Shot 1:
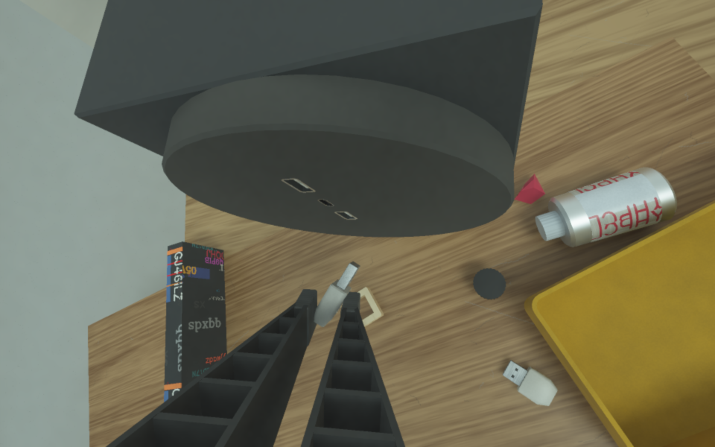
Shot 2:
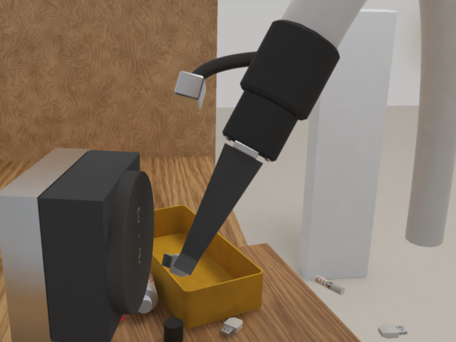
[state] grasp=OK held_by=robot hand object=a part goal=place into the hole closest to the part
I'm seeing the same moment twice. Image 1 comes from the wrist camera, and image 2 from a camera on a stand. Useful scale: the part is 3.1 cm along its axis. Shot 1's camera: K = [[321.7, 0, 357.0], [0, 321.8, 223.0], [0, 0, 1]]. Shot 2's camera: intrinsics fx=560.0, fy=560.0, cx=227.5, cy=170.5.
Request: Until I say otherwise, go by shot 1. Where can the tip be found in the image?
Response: (355, 264)
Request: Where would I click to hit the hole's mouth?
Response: (346, 215)
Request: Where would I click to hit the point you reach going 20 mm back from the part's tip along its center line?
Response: (333, 300)
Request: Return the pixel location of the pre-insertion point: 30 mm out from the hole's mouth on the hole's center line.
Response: (340, 279)
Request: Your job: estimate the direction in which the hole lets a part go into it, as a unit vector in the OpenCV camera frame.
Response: [0.08, -0.97, 0.22]
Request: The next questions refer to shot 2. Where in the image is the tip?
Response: (164, 259)
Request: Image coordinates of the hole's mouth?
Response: (139, 255)
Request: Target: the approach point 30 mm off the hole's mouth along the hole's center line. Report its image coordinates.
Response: (170, 257)
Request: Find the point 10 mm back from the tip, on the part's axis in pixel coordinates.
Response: (171, 262)
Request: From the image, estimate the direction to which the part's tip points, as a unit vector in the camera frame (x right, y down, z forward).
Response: [-0.83, -0.22, 0.52]
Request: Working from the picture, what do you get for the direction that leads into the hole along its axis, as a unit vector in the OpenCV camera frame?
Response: [-1.00, -0.04, 0.06]
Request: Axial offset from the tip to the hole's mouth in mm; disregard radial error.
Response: 22.5 mm
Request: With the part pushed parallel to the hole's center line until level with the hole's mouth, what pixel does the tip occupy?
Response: (141, 257)
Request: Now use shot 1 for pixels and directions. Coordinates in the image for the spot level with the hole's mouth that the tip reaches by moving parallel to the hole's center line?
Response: (359, 217)
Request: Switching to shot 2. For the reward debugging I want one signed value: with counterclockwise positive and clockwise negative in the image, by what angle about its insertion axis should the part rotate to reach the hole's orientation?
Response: 19°
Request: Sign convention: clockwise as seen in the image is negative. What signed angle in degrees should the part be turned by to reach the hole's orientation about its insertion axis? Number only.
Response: 19
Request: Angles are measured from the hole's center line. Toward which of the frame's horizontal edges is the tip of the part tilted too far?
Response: Toward the top edge
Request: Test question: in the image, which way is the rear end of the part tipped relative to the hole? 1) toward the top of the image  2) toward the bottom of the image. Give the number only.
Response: 2
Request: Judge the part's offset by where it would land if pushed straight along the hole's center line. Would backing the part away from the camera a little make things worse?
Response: Yes
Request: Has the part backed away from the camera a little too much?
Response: Yes
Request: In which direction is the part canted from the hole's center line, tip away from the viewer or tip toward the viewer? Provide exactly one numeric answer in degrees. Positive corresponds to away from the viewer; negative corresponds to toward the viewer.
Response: 26
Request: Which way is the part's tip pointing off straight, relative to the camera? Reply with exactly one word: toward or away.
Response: away
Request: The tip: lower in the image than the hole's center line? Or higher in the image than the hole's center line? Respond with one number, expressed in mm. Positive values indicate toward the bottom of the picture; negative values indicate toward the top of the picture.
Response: 2.0
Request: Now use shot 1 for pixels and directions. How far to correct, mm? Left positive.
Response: 6.2 mm
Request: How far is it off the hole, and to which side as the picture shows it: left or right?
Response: 6.2 mm to the right
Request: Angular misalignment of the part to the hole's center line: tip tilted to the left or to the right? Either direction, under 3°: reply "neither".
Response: right
